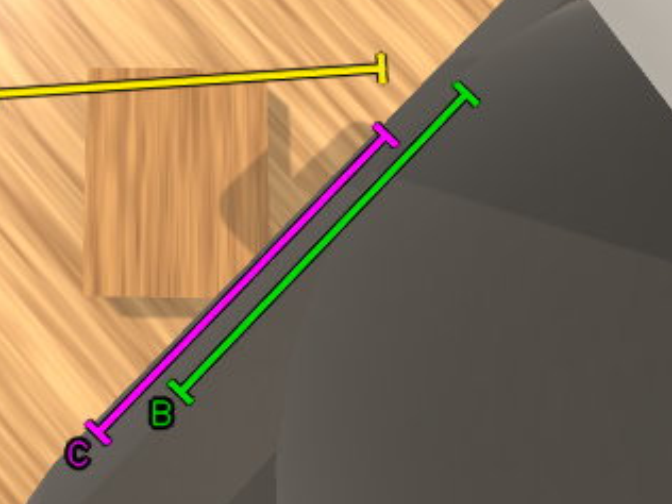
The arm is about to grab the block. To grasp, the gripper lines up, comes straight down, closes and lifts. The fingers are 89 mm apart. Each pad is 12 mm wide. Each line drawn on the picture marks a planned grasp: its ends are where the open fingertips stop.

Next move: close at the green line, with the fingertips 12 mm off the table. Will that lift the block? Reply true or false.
false
